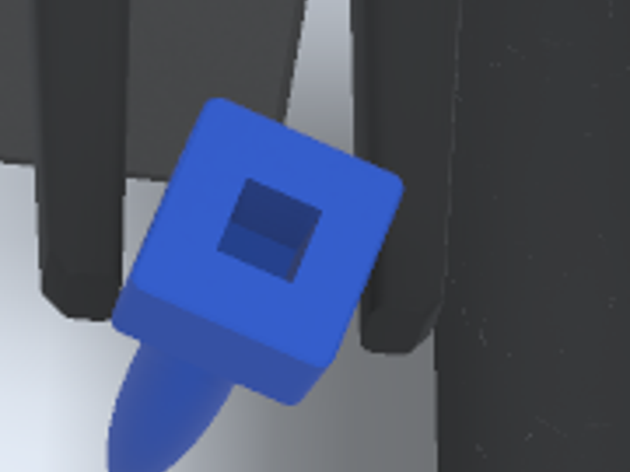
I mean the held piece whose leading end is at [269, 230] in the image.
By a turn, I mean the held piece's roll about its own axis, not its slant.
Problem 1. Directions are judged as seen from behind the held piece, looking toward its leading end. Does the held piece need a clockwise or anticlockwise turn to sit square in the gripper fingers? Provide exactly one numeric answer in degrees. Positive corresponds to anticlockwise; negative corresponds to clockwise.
-18
